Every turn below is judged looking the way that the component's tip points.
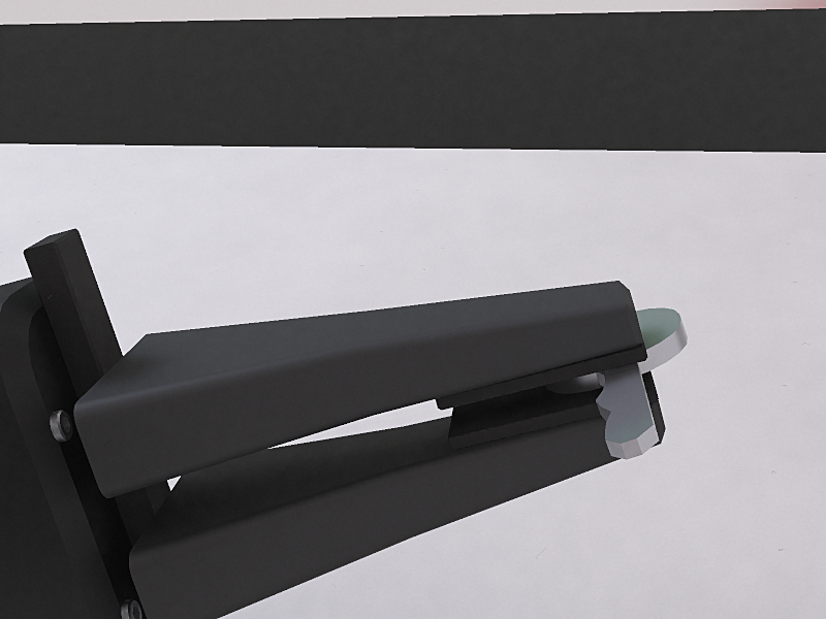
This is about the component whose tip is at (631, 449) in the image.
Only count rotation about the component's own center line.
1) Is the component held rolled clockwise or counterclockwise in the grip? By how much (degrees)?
Clockwise, 5°
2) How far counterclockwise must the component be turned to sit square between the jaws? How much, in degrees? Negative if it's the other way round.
5
